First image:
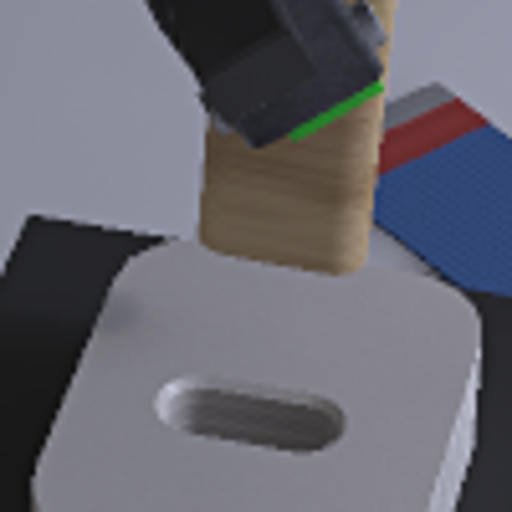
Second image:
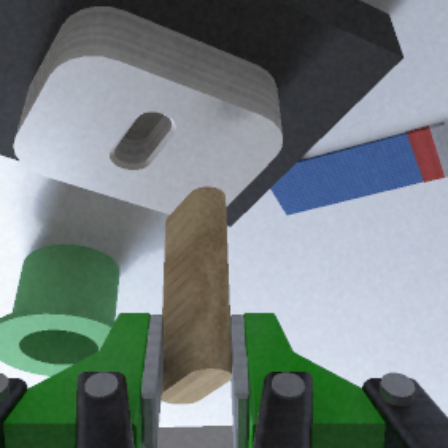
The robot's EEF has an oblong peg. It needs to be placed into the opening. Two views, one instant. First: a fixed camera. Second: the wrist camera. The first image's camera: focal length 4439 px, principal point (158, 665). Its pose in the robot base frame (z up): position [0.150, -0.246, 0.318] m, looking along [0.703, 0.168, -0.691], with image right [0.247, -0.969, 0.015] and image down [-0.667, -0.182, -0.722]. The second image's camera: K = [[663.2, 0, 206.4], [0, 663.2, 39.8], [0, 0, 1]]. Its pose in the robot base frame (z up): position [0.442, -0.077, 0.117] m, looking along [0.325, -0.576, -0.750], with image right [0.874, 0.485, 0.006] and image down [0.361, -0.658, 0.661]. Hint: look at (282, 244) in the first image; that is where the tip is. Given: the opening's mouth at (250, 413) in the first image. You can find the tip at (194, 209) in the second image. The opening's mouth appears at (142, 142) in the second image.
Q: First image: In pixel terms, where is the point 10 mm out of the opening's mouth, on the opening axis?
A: (253, 336)
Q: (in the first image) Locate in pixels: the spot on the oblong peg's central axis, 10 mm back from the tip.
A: (290, 163)
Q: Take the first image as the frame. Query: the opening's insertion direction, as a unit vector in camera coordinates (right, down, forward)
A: [-0.02, 0.72, 0.69]
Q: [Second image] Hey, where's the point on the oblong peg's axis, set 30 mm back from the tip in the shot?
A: (194, 371)
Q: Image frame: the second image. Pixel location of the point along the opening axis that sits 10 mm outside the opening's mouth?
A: (138, 182)
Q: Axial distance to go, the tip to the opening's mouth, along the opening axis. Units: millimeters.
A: 12.2 mm
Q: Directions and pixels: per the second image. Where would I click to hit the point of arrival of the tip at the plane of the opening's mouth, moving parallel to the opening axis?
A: (195, 160)
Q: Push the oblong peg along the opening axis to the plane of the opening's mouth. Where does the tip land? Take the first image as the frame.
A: (278, 338)
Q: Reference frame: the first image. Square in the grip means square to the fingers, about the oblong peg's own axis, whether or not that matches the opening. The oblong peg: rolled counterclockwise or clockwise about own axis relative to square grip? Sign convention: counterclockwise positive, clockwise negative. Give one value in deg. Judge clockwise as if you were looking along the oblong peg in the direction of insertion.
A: -28
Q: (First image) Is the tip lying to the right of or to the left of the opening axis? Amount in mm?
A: Right, 2.4 mm
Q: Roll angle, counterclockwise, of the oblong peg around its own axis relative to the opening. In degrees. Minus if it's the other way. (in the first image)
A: 1
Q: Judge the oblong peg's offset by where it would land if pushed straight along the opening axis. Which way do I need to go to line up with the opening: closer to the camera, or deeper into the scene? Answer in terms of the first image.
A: Closer to the camera.
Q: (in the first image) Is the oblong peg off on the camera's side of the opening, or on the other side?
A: the other side
